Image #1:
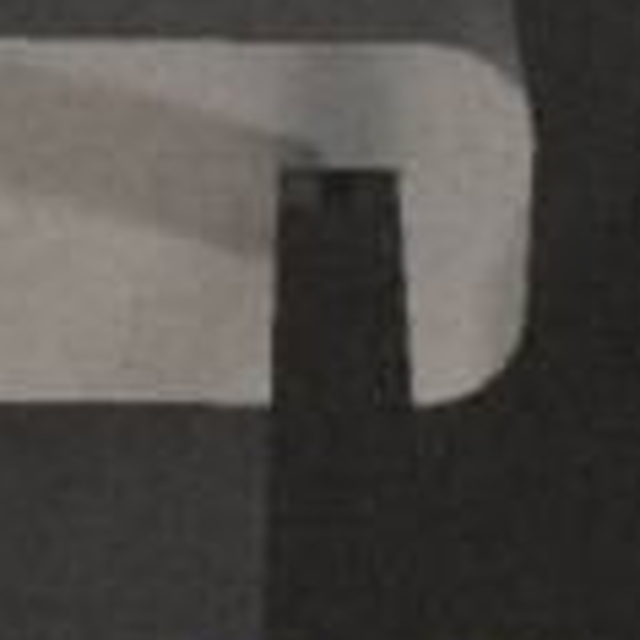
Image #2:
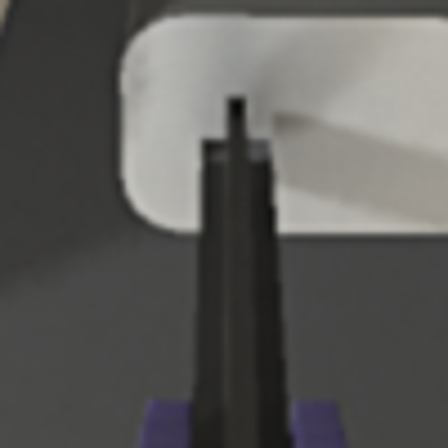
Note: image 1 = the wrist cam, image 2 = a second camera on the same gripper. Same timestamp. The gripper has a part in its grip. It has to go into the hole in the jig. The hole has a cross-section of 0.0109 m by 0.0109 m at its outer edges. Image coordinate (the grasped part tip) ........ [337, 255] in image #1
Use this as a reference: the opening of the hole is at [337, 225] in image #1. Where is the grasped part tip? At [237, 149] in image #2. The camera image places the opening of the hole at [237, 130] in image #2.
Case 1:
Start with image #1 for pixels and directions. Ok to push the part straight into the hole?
Yes. It's lined up and straight, so guide it straight in.
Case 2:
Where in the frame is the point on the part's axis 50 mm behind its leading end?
[342, 586]
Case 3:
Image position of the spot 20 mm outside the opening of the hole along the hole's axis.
[338, 334]
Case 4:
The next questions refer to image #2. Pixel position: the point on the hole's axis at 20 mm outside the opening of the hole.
[238, 196]
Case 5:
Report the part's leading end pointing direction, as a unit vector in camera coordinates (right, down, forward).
[-0.01, -0.46, 0.89]
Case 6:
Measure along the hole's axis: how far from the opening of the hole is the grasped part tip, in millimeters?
6.0 mm
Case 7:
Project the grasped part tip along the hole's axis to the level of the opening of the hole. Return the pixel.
[237, 131]
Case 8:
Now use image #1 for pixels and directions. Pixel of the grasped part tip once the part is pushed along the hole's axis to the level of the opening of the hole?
[337, 224]
